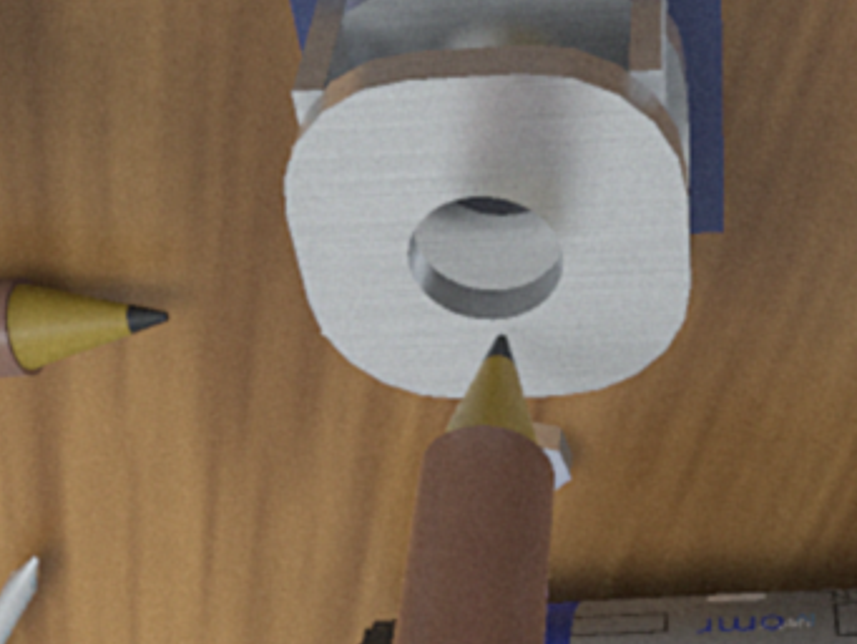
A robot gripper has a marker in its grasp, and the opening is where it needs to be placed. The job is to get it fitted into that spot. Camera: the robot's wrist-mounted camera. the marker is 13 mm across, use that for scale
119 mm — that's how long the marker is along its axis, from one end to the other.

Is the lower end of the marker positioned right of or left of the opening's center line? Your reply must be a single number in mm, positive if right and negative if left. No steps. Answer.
2.5
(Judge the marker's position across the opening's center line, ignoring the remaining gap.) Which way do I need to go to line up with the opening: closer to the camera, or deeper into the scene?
Closer to the camera.
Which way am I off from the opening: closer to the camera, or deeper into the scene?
Deeper into the scene.
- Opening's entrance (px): [485, 260]
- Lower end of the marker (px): [501, 338]
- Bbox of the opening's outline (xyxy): [407, 196, 563, 319]
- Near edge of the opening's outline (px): [492, 196]
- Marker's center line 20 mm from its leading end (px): [486, 479]
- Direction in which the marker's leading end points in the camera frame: [0.08, -0.75, 0.65]
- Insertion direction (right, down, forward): [0.08, -0.75, 0.65]
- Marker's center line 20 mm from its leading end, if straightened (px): [486, 479]
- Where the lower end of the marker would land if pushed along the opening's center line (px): [502, 327]
